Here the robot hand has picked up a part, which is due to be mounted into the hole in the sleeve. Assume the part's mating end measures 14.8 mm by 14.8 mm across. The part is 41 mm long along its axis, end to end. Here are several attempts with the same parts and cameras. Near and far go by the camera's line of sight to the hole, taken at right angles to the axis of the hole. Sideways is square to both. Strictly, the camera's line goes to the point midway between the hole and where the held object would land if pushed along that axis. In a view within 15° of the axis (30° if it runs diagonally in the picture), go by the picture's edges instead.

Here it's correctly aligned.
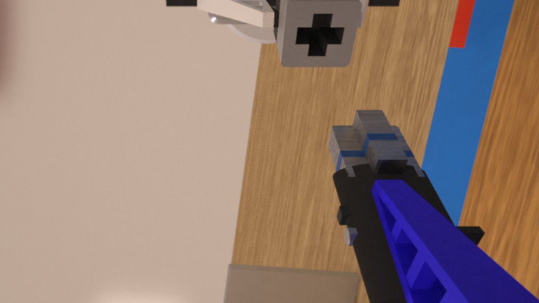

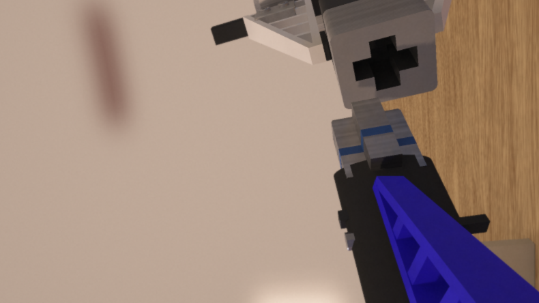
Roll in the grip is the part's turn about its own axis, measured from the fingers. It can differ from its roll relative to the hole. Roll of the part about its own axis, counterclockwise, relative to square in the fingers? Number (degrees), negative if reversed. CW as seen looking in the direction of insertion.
+15

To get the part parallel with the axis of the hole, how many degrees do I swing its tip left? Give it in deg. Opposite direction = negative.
-1

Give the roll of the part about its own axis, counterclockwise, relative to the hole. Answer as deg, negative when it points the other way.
-6
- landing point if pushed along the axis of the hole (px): (351, 79)
